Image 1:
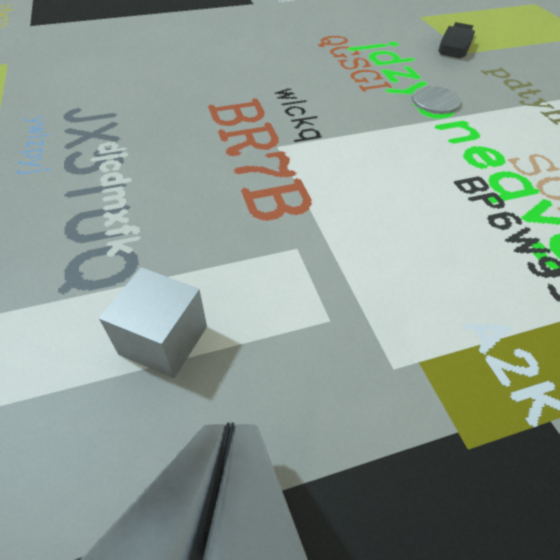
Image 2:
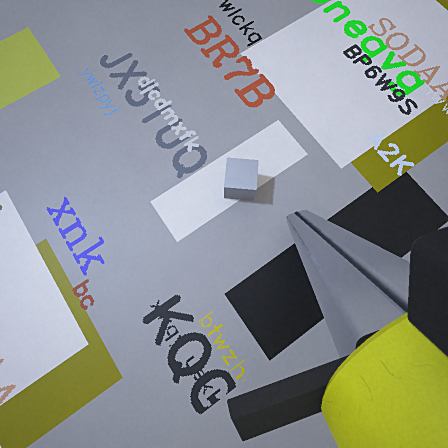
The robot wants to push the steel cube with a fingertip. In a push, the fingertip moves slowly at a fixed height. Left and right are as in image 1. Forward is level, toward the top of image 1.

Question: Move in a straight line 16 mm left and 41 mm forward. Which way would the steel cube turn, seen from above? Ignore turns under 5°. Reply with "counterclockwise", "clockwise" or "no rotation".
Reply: counterclockwise

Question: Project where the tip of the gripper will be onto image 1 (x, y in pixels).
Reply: [188, 297]

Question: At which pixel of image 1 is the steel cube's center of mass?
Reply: [157, 322]

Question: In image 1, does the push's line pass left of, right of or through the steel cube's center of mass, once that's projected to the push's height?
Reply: Right of it

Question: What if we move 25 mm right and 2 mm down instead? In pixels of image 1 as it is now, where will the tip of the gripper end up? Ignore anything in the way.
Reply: [331, 435]
